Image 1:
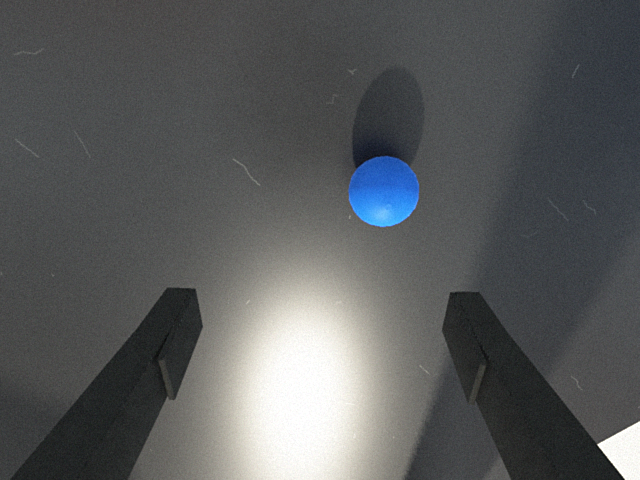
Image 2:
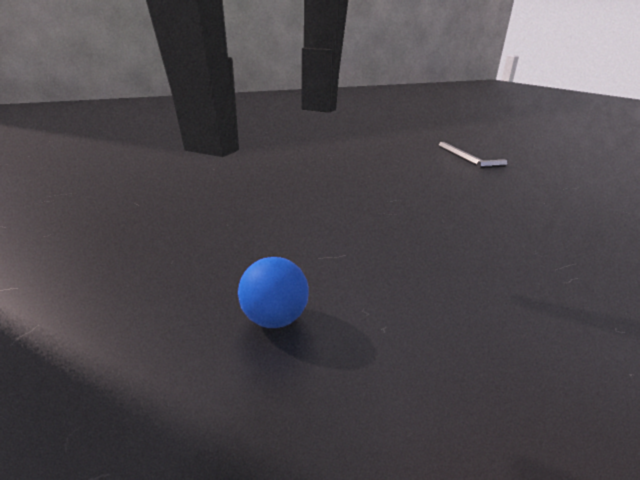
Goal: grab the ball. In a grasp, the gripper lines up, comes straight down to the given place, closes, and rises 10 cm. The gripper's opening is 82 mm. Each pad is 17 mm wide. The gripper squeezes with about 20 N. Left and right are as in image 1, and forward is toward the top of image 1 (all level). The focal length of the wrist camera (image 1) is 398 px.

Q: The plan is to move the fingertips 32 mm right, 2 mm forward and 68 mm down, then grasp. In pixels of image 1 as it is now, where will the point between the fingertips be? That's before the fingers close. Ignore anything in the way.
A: (391, 212)

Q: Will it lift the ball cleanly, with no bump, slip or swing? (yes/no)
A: yes
